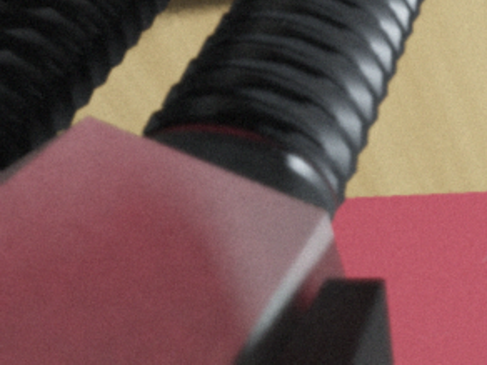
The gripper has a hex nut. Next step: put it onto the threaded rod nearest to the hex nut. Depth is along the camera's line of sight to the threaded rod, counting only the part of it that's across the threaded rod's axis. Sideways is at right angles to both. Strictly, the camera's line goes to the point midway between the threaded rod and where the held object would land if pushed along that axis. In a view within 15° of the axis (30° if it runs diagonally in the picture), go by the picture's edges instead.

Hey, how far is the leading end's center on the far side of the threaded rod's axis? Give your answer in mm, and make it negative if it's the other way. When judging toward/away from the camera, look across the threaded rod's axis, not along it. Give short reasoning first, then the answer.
Leading end at (169, 295), threaded rod at (227, 200)
Gap along the axis ≈ 10.8 mm
Pushed straight on, it lands at (225, 193)
Its miss has a component of 5.3 px towards the camera
Scale that way ≈ 4.96 px/mm
Offset = 5.3 / 4.96 = 1.1 mm
=> -1.1
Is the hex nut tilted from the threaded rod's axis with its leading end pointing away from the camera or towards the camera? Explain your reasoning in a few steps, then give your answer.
If it were straight, the hex nut would be seen about 68° from end-on
It's seen about 60° from end-on
Its back end leans 68 - 60 = 8° towards the camera, so its leading end points away from the camera
=> away
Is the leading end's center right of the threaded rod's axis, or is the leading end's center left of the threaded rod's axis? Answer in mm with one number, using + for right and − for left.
-0.6
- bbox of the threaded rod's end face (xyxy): [123, 139, 327, 252]
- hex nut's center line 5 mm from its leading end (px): (130, 345)
